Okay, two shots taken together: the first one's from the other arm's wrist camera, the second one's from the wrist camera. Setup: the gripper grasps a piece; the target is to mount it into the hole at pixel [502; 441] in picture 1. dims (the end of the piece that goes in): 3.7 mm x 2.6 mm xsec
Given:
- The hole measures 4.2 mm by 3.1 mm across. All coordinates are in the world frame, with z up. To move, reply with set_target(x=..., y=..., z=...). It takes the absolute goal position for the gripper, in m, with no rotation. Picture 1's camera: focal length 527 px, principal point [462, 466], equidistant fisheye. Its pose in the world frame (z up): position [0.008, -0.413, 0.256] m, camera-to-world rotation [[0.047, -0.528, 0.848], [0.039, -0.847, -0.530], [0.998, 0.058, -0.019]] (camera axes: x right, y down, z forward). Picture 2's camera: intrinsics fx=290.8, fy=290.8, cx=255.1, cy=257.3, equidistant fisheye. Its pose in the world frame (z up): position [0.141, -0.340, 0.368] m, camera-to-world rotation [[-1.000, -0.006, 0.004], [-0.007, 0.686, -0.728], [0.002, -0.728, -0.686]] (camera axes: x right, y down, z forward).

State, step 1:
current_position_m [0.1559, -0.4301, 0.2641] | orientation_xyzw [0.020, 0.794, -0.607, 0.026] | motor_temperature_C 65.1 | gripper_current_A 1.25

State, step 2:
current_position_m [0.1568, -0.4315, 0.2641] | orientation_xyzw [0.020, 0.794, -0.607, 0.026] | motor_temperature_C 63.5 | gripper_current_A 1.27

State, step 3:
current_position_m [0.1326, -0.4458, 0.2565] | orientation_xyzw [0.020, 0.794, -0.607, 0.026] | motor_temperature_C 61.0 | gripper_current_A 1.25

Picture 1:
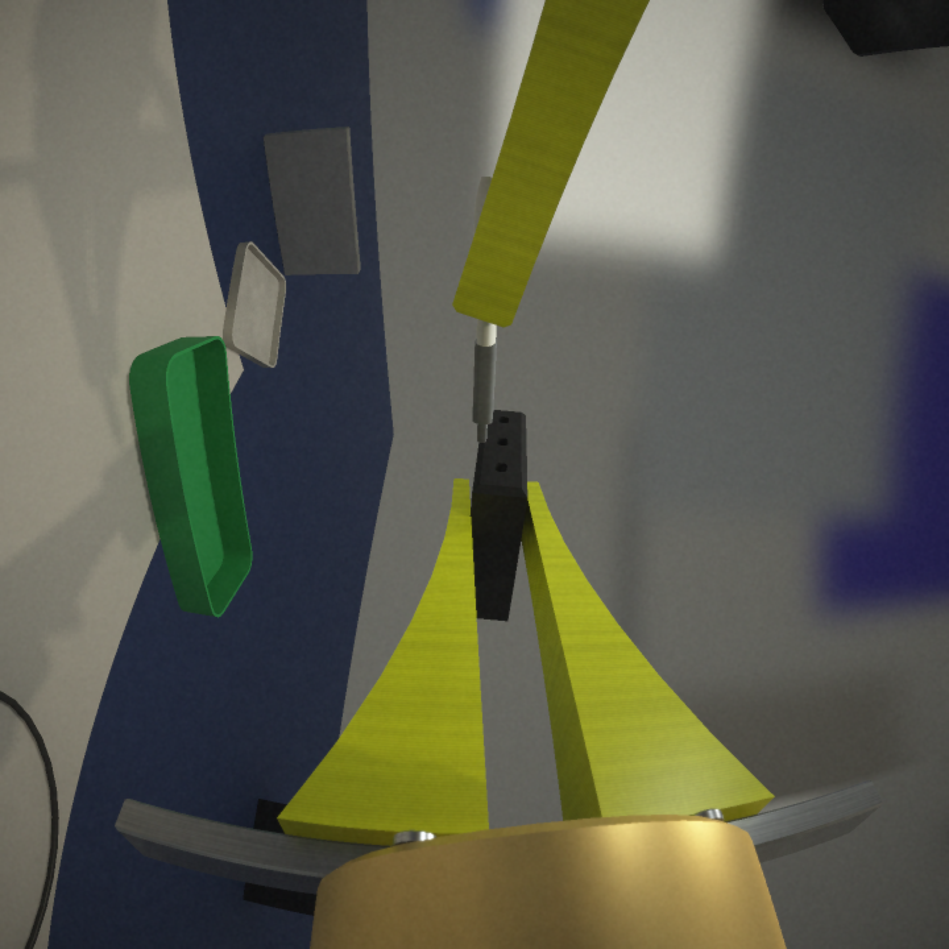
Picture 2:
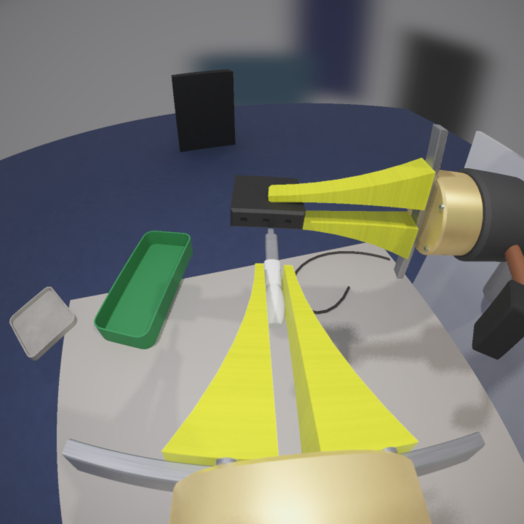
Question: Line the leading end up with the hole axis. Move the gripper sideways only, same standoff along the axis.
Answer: set_target(x=0.1357, y=-0.4459, z=0.2624)
